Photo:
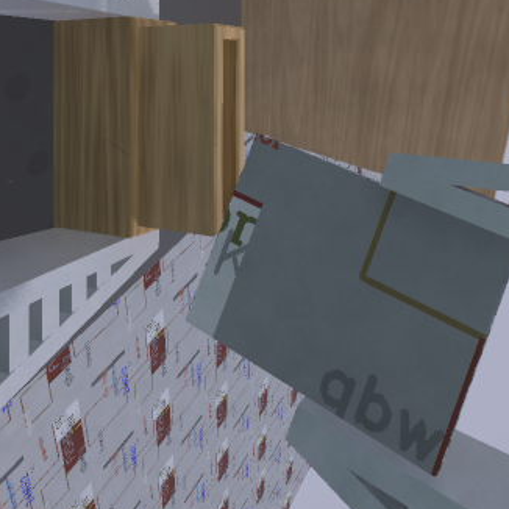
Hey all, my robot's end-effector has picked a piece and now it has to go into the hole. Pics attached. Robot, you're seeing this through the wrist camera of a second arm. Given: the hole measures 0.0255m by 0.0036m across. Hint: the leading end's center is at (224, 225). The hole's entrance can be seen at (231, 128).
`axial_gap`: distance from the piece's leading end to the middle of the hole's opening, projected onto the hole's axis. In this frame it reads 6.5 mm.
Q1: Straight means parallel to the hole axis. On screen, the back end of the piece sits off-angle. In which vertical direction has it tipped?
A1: Down
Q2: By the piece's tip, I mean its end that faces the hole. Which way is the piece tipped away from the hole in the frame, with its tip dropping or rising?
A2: rising
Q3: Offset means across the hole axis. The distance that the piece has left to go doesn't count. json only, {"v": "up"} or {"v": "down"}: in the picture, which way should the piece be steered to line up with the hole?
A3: {"v": "up"}
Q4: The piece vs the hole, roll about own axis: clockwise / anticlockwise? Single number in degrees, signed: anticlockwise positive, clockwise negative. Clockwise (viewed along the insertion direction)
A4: -12
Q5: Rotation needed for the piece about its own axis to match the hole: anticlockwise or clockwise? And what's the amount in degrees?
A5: 12° anticlockwise
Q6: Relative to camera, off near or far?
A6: Near
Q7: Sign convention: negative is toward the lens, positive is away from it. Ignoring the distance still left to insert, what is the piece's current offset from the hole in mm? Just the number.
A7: -9
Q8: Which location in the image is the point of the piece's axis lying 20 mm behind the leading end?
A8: (371, 300)
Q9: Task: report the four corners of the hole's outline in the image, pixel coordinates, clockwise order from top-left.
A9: (224, 38), (238, 40), (238, 214), (224, 219)
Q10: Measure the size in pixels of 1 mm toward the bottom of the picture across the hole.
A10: 7.0
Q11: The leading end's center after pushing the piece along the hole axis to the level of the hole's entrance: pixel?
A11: (181, 220)
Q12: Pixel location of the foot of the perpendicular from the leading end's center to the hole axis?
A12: (271, 129)
